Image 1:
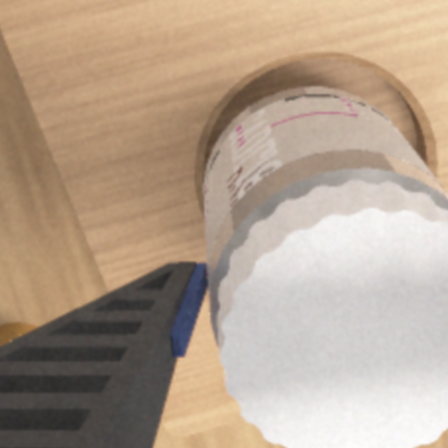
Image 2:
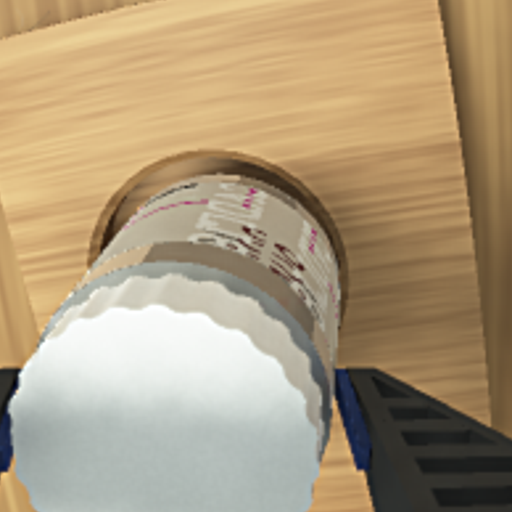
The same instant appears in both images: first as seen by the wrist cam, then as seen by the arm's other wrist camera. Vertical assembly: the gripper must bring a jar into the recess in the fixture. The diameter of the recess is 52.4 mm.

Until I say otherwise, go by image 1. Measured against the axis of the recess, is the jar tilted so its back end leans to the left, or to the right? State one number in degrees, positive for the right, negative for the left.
0
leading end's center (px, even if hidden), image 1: (309, 188)
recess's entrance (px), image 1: (318, 175)
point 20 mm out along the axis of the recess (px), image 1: (332, 207)
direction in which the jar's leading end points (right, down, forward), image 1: [-0.16, -0.43, 0.89]
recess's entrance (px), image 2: (215, 280)
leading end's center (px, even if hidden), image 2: (225, 284)
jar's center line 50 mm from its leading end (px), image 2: (182, 394)
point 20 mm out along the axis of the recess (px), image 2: (200, 316)
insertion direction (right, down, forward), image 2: [0.18, -0.43, 0.88]
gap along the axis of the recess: 5.0 mm
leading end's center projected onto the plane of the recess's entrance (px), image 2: (228, 275)
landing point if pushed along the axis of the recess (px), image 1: (306, 181)
